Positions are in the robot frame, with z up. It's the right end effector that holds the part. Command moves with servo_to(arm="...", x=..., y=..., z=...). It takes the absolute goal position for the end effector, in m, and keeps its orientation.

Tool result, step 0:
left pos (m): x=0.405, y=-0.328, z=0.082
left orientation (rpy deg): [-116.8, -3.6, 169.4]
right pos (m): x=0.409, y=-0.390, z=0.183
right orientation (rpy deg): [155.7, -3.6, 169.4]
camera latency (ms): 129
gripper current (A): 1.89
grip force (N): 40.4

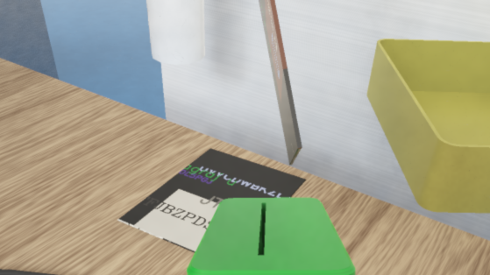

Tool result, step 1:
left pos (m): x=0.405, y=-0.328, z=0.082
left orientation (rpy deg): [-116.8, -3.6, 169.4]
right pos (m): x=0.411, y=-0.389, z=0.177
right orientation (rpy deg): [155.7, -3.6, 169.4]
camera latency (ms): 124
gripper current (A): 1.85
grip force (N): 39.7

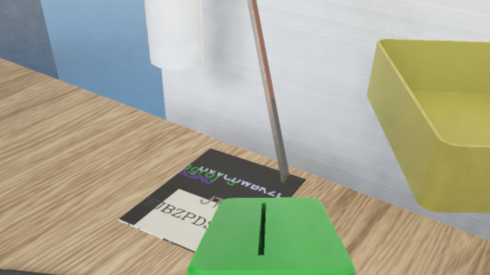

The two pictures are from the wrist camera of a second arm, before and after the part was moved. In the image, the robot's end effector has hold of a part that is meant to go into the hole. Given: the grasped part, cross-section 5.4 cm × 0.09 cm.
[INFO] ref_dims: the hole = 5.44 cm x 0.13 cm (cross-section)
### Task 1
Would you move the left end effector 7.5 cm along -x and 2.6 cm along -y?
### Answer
servo_to(arm="left", x=0.330, y=-0.354, z=0.082)
